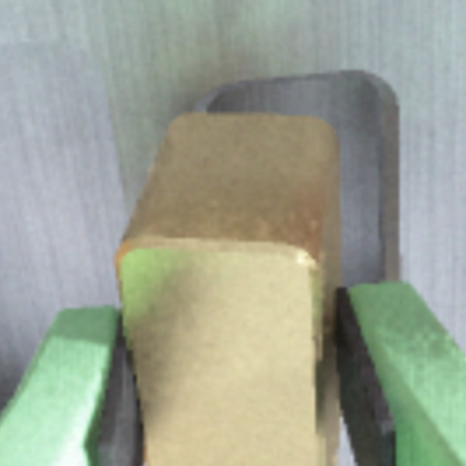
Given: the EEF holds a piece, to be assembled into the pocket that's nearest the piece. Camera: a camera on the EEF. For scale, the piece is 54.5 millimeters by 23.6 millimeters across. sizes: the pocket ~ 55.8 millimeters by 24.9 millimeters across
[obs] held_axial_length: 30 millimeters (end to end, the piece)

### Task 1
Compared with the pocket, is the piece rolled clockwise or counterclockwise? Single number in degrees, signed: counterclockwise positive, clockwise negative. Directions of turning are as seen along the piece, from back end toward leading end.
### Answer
-1
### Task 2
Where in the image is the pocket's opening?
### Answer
(303, 251)
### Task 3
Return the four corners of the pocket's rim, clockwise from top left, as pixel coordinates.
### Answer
(201, 98), (384, 79), (388, 379), (236, 394)
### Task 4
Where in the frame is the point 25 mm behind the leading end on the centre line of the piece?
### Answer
(233, 395)
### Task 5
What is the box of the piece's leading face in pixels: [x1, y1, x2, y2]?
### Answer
[171, 114, 338, 409]
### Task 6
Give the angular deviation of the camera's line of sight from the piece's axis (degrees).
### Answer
39°
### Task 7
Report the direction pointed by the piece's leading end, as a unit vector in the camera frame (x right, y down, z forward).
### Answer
[0.19, -0.51, 0.84]
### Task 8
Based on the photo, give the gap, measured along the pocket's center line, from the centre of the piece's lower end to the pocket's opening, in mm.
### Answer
5 mm
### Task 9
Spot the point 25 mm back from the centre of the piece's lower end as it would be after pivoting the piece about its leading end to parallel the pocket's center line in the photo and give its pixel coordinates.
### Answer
(276, 397)
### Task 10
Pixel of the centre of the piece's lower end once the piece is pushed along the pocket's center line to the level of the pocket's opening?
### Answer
(258, 253)
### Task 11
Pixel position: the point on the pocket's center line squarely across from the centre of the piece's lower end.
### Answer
(306, 270)
